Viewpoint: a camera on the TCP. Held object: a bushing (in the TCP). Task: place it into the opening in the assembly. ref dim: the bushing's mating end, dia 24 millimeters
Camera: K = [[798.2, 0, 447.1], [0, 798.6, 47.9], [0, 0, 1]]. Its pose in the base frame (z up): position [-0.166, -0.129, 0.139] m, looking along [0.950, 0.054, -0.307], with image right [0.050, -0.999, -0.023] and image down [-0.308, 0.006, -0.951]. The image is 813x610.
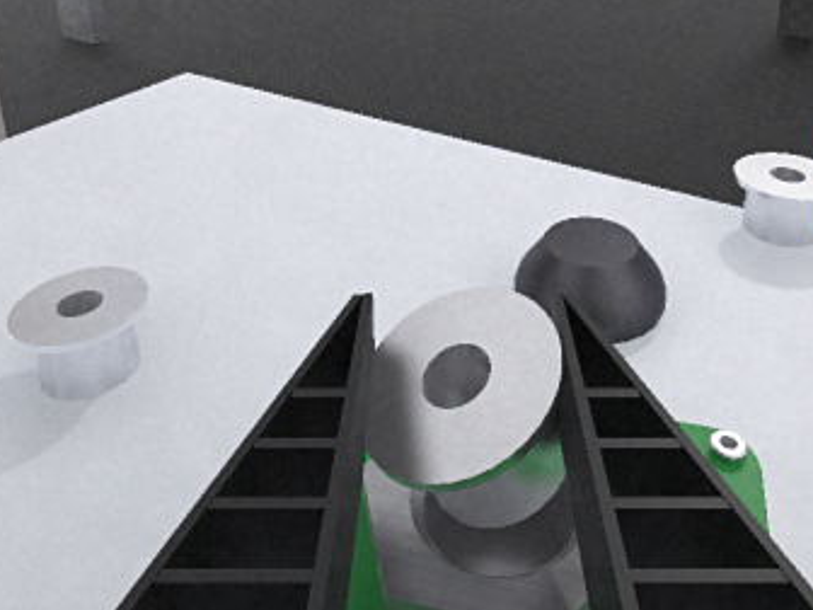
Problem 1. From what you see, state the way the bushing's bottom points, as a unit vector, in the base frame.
[0.21, -0.33, -0.92]

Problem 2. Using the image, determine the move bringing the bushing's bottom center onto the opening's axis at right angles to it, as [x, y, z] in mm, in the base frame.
[-2.5, 0.1, 0.0]

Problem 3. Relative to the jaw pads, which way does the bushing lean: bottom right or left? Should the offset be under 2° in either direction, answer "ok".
right

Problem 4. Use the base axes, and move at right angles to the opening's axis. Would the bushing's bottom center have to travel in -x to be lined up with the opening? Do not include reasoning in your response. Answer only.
yes

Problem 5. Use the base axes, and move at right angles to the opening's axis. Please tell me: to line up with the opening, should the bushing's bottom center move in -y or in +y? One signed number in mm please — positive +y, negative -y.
0

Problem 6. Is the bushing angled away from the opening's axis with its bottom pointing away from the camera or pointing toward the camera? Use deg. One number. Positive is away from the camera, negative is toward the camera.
+13

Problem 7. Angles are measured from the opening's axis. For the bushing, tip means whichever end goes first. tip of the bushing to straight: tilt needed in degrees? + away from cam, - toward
-13°

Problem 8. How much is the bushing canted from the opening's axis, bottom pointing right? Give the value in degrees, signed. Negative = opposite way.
+19

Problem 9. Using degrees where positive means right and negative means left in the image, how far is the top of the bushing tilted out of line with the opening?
-19°

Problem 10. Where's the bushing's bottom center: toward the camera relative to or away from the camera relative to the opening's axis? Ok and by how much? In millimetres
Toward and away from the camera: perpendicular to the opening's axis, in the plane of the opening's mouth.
away, 3 mm

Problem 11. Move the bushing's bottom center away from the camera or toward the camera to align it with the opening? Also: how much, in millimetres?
toward, 3 mm

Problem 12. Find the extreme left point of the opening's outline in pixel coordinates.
(422, 492)

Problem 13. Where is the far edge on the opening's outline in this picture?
(498, 436)

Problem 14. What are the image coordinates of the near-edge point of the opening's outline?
(498, 565)

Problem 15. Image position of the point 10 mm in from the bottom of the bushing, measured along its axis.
(477, 411)

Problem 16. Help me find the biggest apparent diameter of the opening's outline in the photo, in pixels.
154 px

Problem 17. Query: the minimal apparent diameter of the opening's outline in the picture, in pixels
129 px

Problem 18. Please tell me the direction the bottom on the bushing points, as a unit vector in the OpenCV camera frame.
[0.36, 0.81, 0.46]

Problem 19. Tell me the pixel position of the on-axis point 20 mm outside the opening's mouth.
(498, 391)

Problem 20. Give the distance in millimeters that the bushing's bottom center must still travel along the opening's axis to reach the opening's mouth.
7 mm

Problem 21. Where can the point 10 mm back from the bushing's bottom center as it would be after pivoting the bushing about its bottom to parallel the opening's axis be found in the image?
(498, 398)

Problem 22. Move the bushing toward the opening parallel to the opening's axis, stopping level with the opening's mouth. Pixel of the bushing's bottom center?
(499, 482)

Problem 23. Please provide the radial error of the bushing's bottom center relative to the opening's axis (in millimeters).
3 mm
